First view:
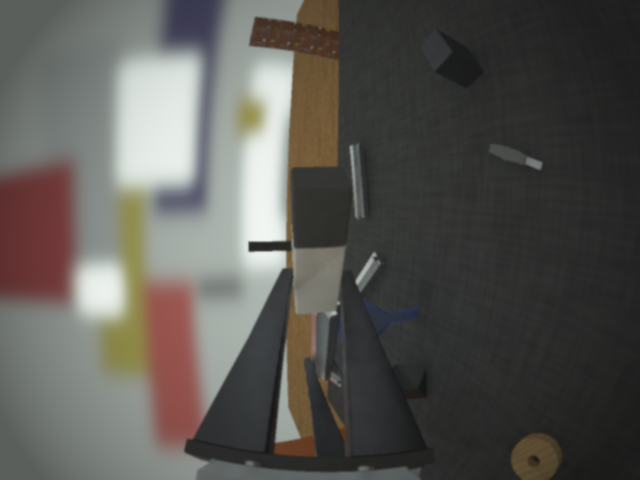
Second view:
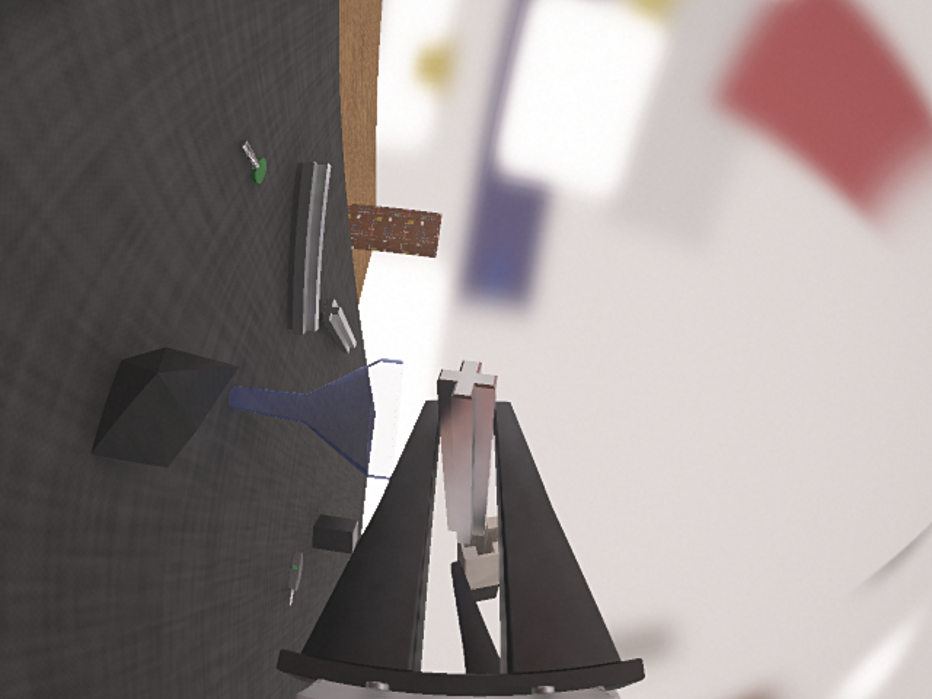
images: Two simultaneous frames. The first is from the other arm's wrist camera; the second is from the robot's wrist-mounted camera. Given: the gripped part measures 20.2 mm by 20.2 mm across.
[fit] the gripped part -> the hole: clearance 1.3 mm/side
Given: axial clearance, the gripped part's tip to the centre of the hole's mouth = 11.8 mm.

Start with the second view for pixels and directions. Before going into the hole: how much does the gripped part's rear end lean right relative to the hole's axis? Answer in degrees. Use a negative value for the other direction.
-0.7

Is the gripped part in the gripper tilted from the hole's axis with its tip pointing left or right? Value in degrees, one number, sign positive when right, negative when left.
0.7

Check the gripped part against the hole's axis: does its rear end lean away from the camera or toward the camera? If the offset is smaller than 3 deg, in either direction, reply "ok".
ok

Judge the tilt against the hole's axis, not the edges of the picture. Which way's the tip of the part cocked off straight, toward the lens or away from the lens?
Away

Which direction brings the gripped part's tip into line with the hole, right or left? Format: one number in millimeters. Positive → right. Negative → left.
8.8

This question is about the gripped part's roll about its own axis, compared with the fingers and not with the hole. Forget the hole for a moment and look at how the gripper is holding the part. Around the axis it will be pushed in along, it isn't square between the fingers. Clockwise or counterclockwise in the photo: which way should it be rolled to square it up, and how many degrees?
counterclockwise, 9.4 degrees

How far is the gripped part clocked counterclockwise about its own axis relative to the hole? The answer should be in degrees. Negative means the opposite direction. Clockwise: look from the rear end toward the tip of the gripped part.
-21.9

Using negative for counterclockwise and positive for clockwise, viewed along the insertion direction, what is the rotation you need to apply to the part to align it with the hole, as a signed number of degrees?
-21.9°

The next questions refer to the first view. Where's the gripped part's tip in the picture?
(326, 305)

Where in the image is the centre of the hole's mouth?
(314, 297)

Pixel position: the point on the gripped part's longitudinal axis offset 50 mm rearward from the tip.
(324, 343)

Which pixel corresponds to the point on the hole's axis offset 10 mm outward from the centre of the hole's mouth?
(313, 306)

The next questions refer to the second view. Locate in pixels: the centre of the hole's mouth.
(482, 537)

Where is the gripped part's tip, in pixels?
(467, 528)

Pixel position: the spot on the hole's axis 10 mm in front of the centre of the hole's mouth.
(482, 528)

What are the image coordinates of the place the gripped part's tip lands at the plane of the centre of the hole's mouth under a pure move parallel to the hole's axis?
(466, 538)

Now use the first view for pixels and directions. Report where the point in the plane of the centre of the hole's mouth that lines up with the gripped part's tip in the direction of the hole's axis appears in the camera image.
(327, 295)

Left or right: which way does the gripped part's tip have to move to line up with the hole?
left

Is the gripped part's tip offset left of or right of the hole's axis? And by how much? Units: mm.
right, 8.6 mm
